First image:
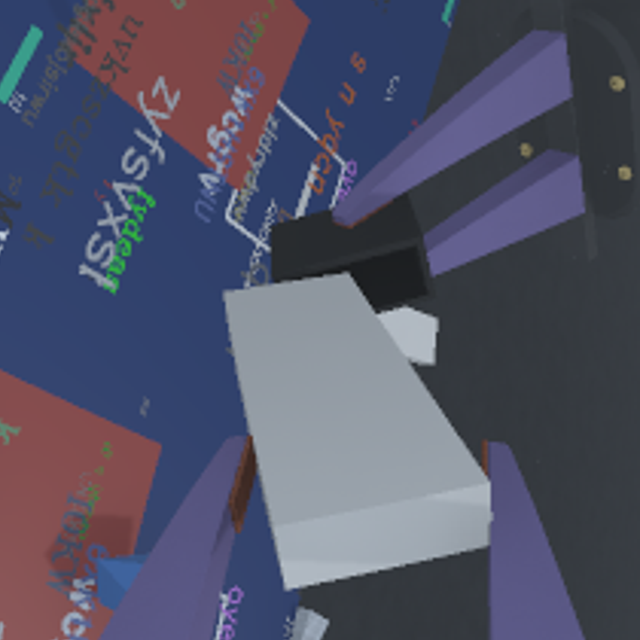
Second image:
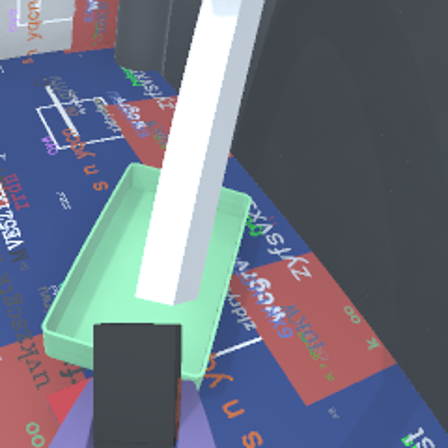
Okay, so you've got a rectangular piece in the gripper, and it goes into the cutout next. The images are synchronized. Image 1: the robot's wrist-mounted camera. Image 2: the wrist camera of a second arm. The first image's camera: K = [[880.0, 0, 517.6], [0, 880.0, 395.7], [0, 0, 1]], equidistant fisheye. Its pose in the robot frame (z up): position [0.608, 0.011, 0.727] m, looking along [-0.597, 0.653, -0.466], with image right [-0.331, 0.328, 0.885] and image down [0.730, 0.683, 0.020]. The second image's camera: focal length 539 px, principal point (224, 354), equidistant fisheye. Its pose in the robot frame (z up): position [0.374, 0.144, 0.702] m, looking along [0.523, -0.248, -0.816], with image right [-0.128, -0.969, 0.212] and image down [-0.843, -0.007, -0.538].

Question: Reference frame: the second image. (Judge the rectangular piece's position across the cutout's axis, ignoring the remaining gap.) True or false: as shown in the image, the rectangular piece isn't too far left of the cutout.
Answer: True
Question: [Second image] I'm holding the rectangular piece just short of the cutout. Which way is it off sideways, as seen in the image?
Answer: Right.
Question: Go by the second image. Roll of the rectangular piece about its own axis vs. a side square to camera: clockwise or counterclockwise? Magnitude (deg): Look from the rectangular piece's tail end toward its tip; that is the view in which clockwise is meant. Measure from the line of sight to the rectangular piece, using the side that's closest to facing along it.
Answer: 14° clockwise
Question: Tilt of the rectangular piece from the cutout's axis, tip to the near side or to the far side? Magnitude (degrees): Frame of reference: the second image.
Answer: 9° to the far side
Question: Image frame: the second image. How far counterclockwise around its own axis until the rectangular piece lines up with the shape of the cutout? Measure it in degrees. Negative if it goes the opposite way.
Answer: +11
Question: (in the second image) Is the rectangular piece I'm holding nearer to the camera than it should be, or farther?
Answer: It's farther than it should be.
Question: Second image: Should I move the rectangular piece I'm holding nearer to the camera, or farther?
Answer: I should move it nearer.
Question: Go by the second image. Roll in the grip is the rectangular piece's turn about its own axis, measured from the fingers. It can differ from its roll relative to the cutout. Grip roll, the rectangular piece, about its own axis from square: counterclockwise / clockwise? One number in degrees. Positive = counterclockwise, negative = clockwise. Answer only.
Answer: +4
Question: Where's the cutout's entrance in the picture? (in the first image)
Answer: (355, 288)
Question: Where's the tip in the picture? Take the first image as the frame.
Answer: (288, 303)
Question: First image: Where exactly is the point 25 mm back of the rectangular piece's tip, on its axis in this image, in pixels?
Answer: (302, 336)
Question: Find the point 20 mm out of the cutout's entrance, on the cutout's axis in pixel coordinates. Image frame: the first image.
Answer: (364, 328)
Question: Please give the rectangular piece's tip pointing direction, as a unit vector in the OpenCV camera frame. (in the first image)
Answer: [-0.36, -0.41, 0.84]
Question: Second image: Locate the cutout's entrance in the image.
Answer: (143, 323)
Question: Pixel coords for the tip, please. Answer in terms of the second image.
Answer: (168, 297)
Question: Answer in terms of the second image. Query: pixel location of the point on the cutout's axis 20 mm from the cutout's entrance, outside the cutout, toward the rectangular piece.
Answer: (145, 253)
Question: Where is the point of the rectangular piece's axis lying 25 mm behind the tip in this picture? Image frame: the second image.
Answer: (185, 219)
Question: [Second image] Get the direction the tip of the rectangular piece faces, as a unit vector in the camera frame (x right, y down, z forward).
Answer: [-0.21, 0.96, 0.19]
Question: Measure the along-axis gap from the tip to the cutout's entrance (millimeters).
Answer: 8.1
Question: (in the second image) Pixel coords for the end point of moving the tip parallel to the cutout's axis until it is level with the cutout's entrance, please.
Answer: (168, 323)
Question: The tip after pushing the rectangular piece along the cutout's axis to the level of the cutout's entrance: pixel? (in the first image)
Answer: (287, 287)
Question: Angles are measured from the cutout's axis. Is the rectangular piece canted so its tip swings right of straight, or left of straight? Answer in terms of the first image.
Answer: Left
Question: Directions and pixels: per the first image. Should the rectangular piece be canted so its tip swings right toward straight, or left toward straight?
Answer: Right
